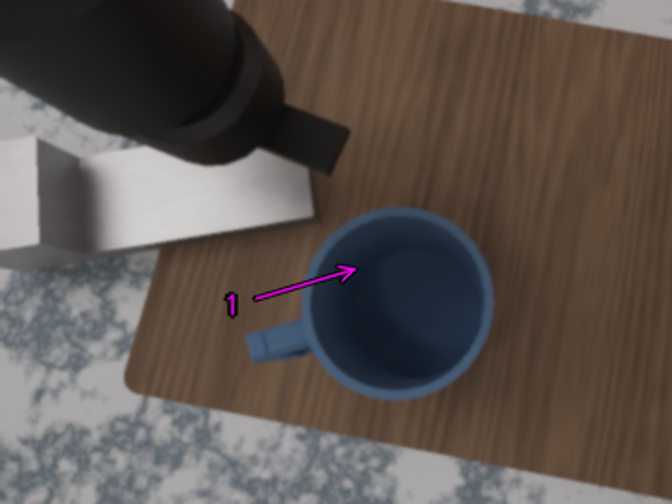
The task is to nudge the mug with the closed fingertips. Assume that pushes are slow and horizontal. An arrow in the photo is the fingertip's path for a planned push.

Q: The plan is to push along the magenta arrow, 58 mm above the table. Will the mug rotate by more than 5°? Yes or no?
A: Yes

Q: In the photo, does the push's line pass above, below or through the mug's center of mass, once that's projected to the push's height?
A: Above it

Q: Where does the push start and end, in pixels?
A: From (255, 298) to (354, 269)
